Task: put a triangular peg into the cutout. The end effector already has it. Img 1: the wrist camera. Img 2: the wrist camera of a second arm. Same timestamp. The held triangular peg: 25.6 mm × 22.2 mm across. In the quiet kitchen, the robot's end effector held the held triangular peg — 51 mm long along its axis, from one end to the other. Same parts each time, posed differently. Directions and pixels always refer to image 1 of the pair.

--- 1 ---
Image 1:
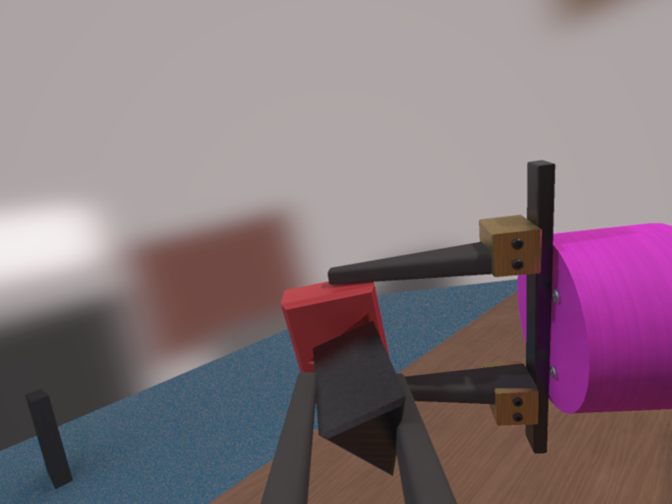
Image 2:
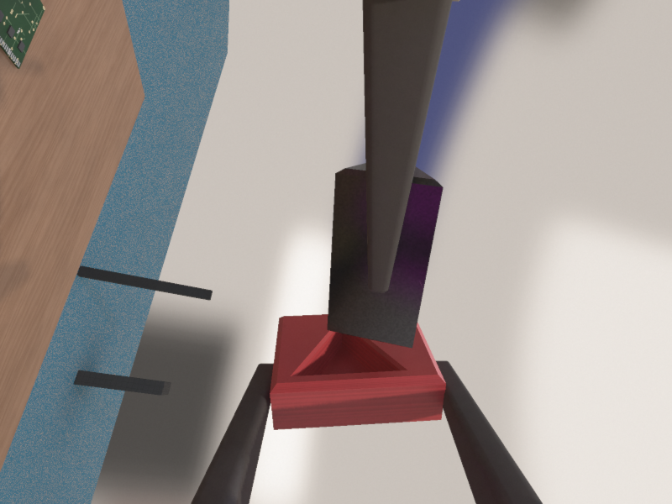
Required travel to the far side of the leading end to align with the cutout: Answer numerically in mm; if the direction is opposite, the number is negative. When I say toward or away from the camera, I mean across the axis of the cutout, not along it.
+8.2
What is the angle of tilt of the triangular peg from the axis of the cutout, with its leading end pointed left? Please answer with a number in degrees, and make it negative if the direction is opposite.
+5
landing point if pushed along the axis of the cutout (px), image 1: [349, 336]

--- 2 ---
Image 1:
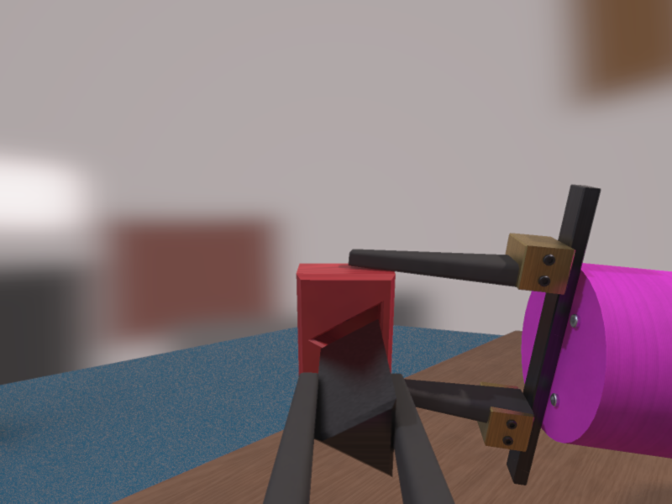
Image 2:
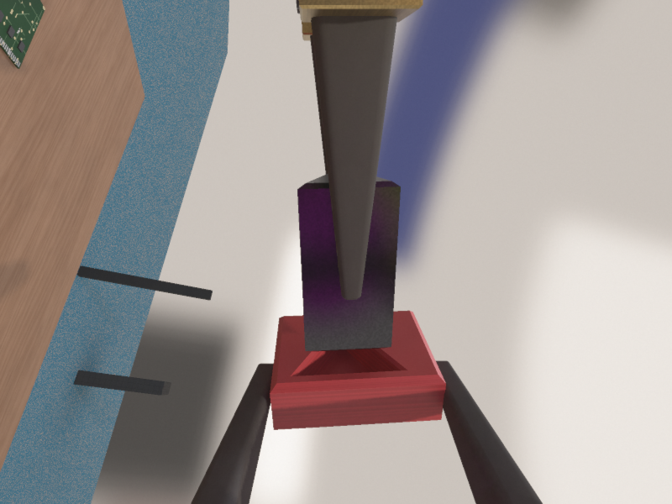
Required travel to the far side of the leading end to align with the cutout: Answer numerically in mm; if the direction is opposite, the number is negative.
0.0
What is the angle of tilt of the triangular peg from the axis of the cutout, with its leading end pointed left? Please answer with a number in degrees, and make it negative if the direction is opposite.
0
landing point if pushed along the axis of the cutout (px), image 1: [357, 340]

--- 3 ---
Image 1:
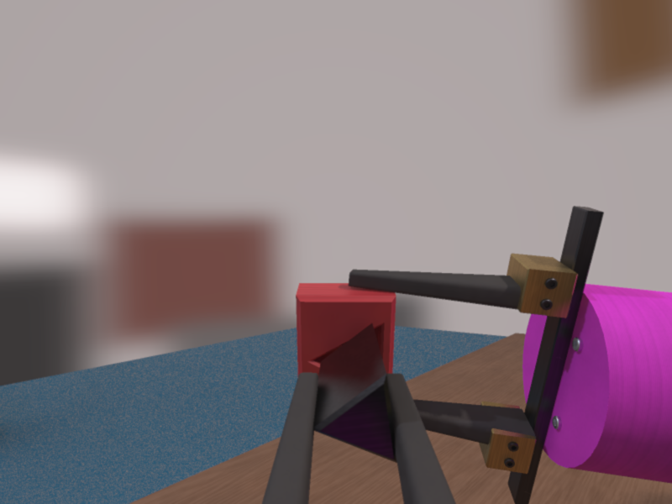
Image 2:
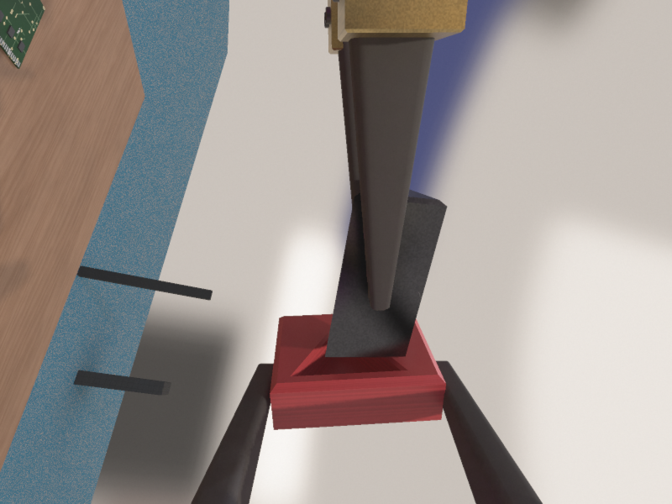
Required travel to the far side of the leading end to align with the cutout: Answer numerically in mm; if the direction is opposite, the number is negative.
+4.1
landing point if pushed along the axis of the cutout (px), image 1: [357, 352]

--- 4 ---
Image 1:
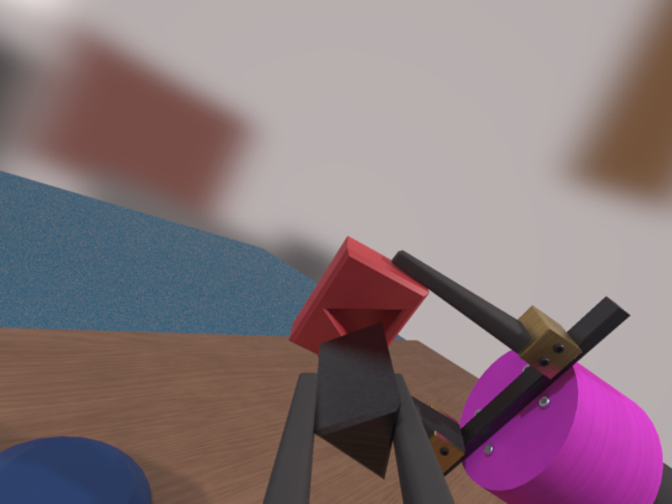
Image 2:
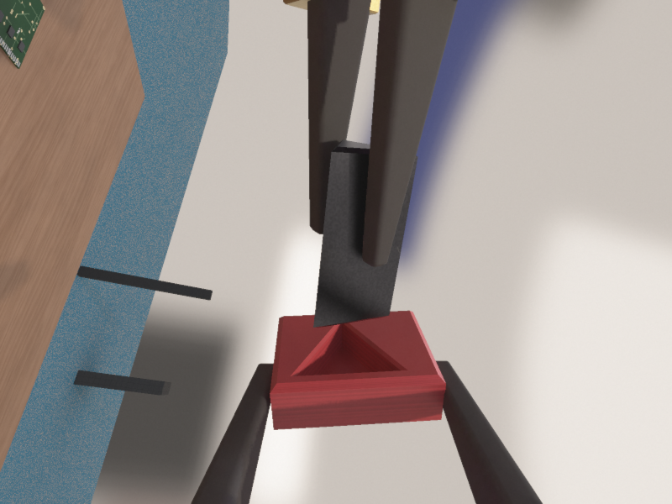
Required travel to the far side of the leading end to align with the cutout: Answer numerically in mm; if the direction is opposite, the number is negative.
+0.5
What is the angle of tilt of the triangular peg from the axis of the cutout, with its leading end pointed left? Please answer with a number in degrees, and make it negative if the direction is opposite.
+2
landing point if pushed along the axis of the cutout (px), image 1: [356, 328]

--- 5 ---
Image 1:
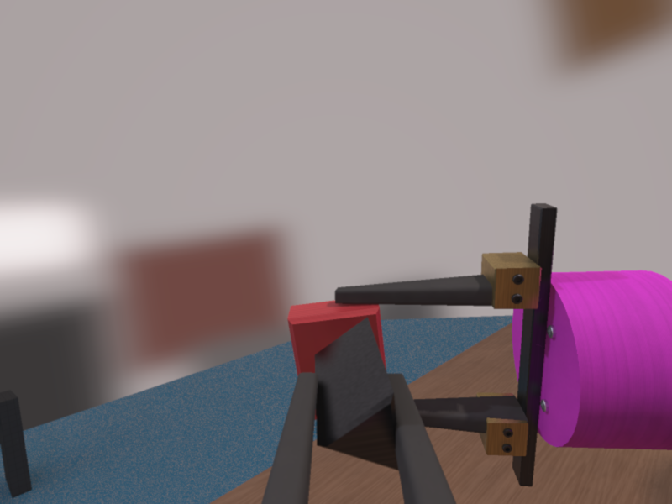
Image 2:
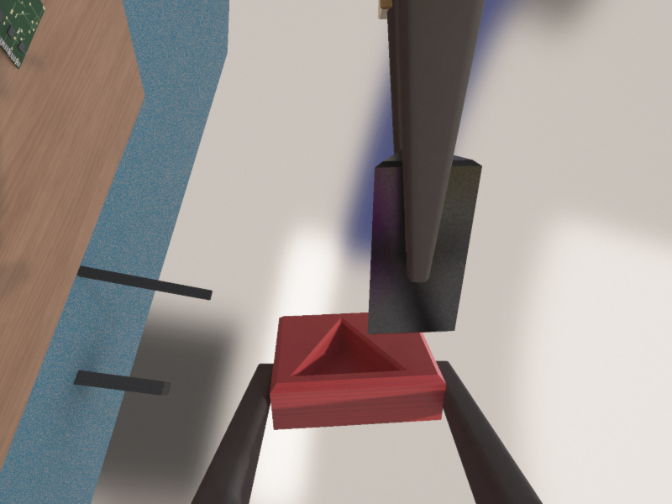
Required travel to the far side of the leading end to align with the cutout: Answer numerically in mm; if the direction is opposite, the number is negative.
+18.2
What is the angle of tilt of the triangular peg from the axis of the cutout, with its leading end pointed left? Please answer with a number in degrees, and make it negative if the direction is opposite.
+3
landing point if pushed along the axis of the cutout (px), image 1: [350, 334]
